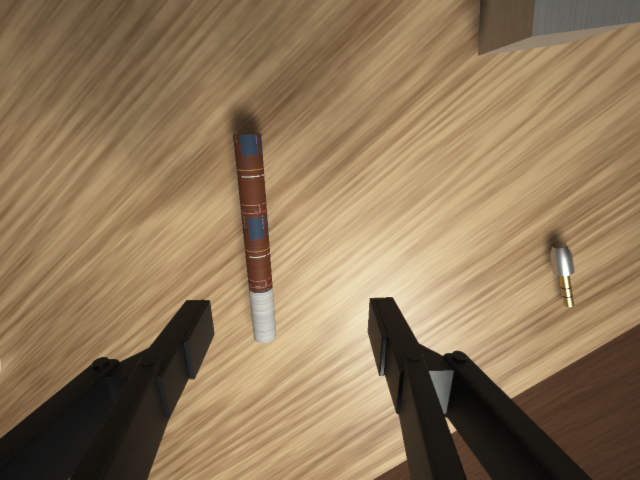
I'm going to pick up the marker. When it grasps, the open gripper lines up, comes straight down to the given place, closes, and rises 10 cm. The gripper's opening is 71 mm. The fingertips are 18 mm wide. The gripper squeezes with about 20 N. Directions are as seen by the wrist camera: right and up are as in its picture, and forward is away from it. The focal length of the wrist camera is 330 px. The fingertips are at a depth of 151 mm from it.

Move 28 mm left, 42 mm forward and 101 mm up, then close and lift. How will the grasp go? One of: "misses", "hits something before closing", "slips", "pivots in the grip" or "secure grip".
secure grip

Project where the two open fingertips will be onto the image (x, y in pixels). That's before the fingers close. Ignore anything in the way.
[187, 126] and [309, 126]

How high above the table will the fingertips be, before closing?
4 mm

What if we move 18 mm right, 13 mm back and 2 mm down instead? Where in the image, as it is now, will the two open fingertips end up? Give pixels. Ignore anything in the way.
[245, 330] and [415, 327]

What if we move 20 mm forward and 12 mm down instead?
[225, 331] and [362, 328]
